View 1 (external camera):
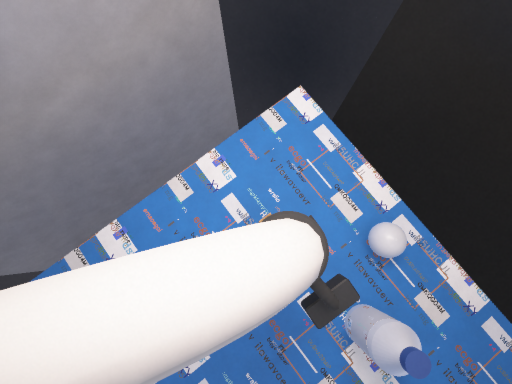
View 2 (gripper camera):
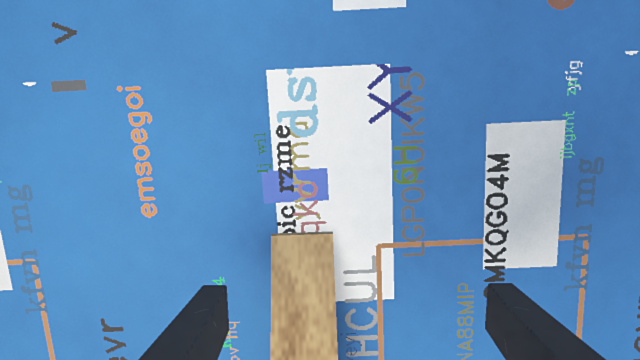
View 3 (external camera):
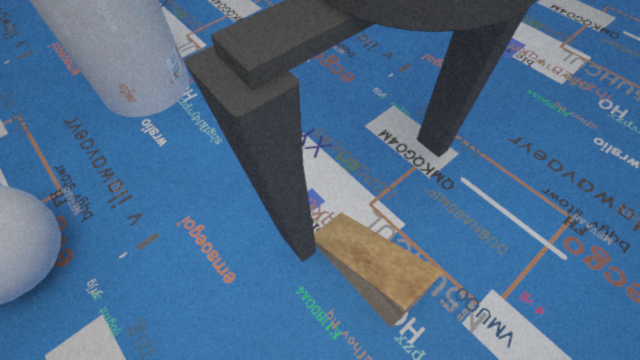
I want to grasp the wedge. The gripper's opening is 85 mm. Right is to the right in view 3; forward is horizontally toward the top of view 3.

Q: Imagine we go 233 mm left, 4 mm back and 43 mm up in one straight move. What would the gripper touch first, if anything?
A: Nothing
